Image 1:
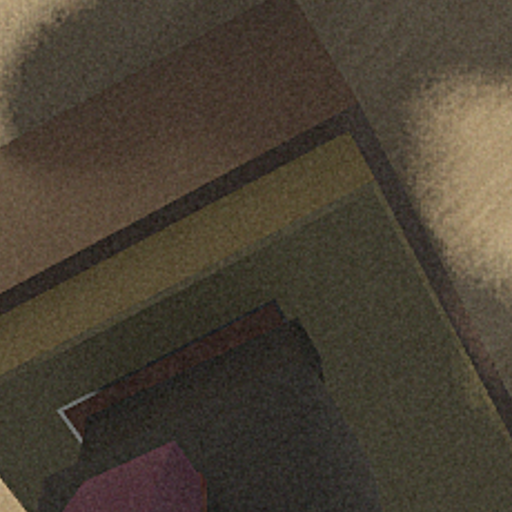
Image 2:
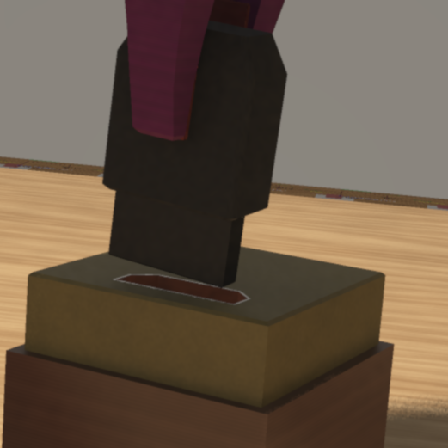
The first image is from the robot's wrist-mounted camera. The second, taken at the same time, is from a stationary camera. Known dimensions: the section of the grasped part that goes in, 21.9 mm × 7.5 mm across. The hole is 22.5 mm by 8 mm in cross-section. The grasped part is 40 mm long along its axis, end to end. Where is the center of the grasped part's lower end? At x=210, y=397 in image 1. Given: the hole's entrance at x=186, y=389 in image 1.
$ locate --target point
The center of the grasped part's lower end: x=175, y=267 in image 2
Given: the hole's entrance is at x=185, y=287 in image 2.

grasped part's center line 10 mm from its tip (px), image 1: x=207, y=463
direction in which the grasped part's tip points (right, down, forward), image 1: [0.02, -0.40, 0.92]
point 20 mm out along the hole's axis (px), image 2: x=194, y=168
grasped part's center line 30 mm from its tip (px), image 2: x=198, y=89
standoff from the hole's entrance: 3.1 mm
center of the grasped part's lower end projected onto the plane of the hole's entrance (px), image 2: x=174, y=285
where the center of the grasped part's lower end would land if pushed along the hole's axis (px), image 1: x=207, y=379

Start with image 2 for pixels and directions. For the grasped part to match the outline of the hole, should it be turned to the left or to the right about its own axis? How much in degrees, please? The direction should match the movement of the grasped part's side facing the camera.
left, 1°

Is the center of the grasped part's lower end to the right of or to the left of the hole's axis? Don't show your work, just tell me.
left

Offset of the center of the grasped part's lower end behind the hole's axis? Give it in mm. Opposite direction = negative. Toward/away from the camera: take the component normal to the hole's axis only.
1.2

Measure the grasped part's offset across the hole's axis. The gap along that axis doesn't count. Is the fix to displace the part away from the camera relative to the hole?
No

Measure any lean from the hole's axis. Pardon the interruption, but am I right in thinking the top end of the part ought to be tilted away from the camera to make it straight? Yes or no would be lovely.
Yes

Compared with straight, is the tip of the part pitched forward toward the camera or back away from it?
The tip is pitched back away from the camera.
